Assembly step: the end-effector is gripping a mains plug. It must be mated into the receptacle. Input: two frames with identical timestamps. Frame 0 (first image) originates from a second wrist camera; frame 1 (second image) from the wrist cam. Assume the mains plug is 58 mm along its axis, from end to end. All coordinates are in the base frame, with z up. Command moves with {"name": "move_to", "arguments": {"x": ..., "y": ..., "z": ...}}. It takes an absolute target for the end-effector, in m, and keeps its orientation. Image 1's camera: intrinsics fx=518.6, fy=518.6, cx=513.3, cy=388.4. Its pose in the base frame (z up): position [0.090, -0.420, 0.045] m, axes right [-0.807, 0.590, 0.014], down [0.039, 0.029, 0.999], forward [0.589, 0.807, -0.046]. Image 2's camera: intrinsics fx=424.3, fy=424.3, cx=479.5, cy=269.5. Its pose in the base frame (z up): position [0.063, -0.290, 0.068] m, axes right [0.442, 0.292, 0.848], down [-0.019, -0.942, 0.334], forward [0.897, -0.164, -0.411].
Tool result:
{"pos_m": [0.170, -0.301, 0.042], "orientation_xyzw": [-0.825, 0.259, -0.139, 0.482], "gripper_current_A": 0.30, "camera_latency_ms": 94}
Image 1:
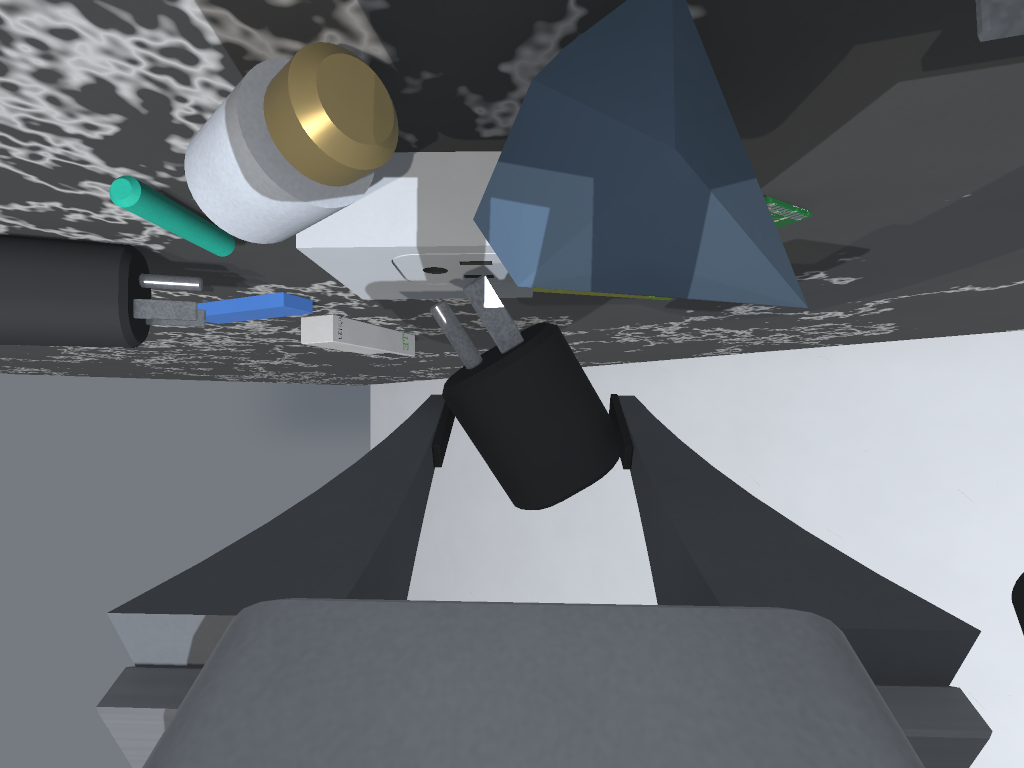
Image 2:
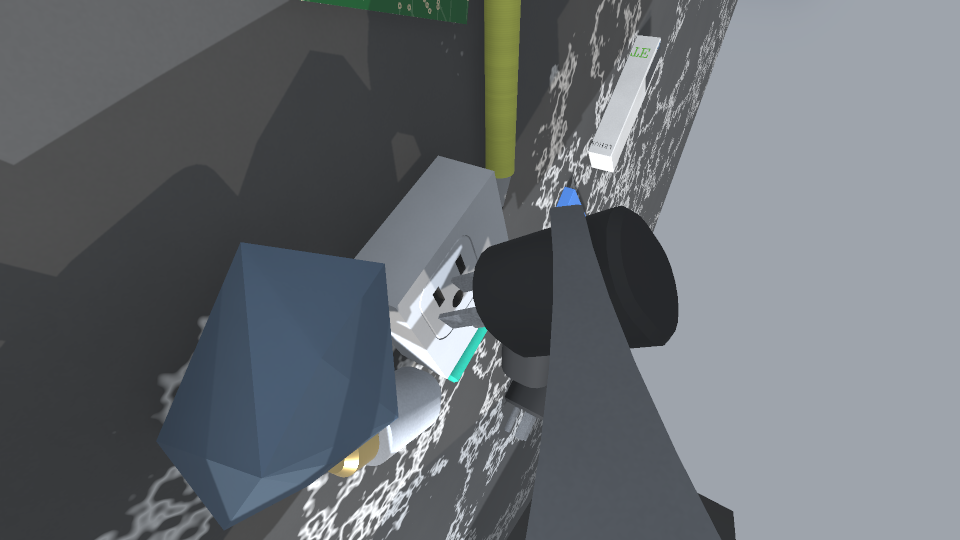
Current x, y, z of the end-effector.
[0.170, -0.301, 0.042]
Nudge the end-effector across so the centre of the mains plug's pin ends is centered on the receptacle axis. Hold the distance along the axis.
{"name": "move_to", "arguments": {"x": 0.174, "y": -0.297, "z": 0.042}}
